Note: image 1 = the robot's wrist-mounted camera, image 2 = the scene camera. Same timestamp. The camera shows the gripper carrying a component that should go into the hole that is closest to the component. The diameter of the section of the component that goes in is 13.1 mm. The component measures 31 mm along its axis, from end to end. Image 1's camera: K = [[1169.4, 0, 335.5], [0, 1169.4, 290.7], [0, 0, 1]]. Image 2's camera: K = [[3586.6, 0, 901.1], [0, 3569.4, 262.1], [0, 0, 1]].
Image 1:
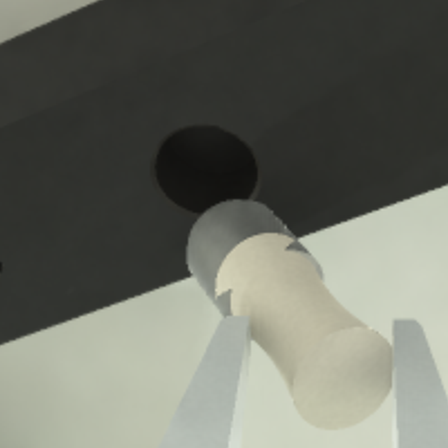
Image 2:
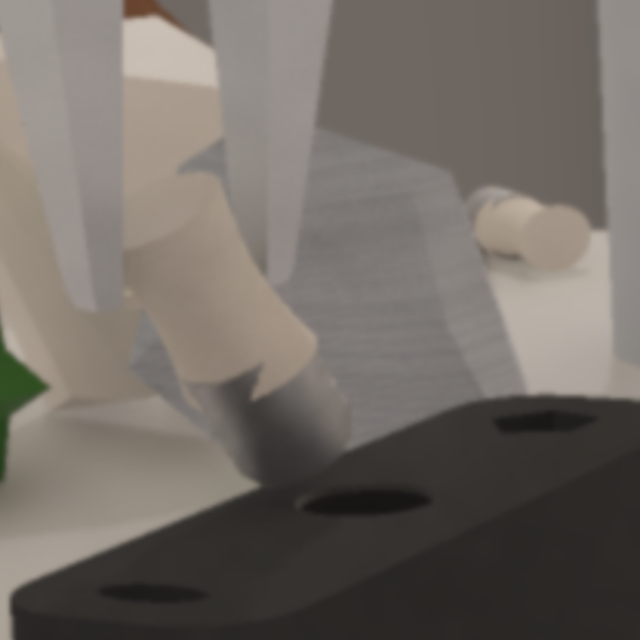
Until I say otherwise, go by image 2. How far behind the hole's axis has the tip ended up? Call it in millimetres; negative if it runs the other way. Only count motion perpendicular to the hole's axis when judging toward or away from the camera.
4.0
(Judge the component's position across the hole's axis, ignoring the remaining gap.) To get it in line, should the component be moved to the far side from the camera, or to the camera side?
To the camera side, 4.0 mm.
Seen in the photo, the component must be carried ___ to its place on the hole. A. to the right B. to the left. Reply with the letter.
A
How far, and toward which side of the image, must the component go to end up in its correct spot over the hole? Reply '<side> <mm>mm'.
right 6.1mm
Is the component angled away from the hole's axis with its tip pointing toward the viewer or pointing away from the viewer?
Away
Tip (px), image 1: (226, 236)
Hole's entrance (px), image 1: (205, 174)
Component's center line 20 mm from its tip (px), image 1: (298, 322)
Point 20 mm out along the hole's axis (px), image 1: (186, 264)
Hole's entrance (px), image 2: (366, 499)
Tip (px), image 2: (303, 453)
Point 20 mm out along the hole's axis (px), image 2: (357, 306)
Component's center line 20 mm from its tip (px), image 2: (209, 301)
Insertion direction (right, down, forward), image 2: [0.02, 0.99, 0.17]
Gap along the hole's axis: 4.3 mm
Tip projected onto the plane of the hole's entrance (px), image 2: (305, 493)
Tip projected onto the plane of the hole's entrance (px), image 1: (230, 218)
